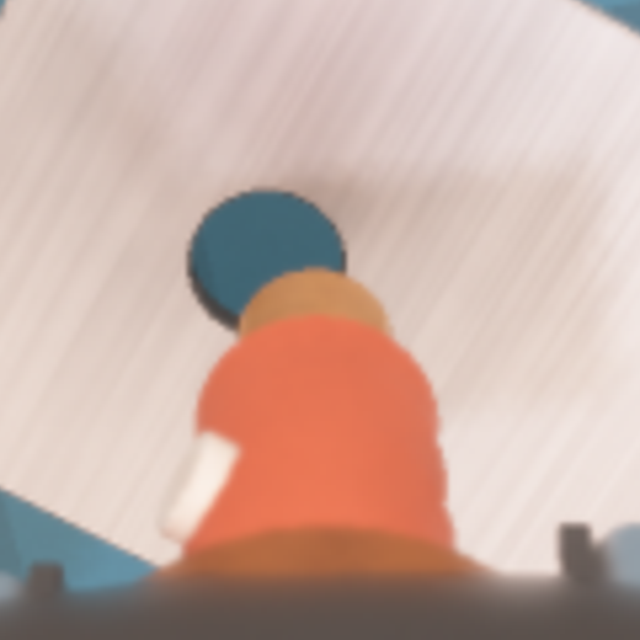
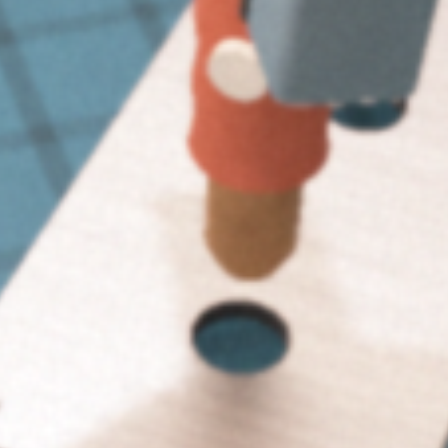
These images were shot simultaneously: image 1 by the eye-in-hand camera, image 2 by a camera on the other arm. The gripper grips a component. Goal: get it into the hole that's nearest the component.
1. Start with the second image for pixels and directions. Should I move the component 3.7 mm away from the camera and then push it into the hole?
Not yet. That move goes the wrong way. Move the component 3.7 mm towards the camera. Then push it straight in.
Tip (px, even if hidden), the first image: [314, 323]
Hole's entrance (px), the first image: [266, 265]
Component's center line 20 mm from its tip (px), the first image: [316, 441]
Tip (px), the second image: [248, 258]
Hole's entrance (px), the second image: [240, 336]
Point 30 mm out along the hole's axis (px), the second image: [256, 150]
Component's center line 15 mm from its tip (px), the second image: [256, 164]
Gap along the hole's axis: 9.5 mm
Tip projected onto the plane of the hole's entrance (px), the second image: [244, 313]
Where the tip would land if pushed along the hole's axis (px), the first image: [313, 276]
